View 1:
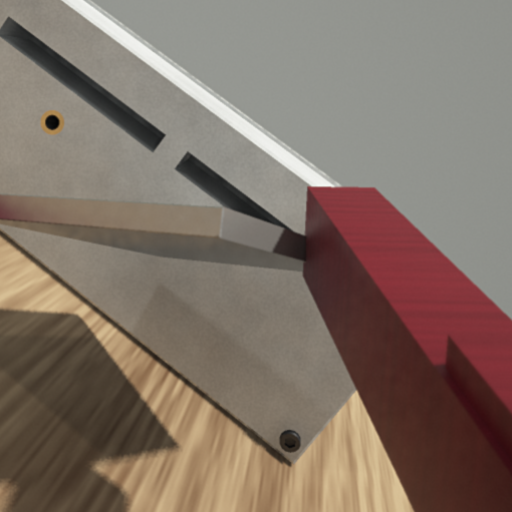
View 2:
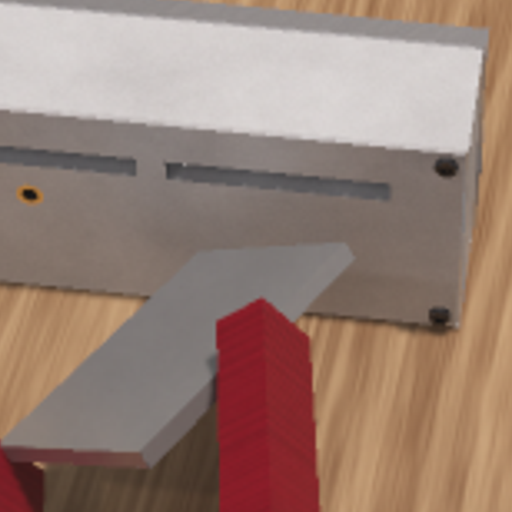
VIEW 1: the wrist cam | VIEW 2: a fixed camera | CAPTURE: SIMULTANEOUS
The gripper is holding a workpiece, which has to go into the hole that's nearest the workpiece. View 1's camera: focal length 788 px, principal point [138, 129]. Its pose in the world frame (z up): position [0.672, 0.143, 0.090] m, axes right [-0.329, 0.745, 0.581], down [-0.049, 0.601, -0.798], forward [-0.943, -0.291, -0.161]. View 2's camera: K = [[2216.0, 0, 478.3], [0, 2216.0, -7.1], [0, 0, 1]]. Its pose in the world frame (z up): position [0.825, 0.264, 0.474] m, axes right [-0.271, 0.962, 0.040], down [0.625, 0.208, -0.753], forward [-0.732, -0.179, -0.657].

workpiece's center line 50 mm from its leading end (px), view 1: [159, 232]
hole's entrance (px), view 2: [278, 181]

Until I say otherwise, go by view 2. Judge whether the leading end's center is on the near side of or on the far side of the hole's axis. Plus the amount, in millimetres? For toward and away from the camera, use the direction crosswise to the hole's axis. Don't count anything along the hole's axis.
far side, 4.4 mm
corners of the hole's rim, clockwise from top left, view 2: [165, 161], [391, 184], [390, 201], [166, 179]

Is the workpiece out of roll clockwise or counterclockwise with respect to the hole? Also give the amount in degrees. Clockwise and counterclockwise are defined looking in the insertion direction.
counterclockwise, 35°

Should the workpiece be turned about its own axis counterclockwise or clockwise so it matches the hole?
clockwise
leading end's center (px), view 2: [275, 254]
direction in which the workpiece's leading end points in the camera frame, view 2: [0.55, -0.53, 0.65]

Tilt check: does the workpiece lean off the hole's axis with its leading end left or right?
right

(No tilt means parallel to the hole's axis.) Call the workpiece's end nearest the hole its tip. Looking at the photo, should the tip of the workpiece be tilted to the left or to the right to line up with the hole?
To the left.
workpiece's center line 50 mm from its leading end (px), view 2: [149, 378]
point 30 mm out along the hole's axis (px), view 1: [259, 243]
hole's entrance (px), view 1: [263, 222]
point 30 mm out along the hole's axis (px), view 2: [258, 267]
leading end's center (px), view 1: [257, 257]
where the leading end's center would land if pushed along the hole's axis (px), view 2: [288, 195]
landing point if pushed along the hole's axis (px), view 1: [260, 241]
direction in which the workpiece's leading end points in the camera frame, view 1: [0.53, 0.24, 0.81]
